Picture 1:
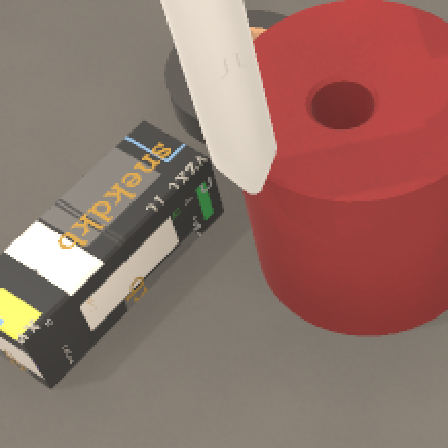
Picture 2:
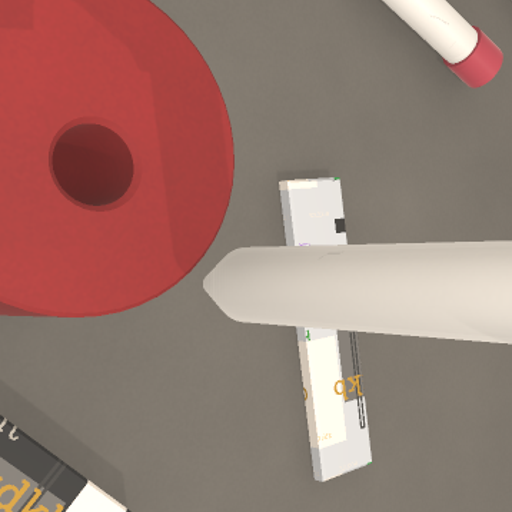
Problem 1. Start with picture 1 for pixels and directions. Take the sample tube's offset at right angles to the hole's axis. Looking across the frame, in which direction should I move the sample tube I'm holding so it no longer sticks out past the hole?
To the right.

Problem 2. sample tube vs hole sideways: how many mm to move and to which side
17.9 mm, right

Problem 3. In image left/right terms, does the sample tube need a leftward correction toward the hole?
No

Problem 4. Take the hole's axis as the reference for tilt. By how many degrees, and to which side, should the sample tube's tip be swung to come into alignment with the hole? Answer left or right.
2 degrees, left

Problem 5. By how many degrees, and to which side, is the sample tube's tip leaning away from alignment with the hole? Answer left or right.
2 degrees, right

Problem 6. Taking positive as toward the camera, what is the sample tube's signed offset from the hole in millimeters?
+16.9 mm

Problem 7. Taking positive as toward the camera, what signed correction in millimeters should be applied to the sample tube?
-16.9 mm

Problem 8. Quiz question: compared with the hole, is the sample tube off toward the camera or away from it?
Toward it
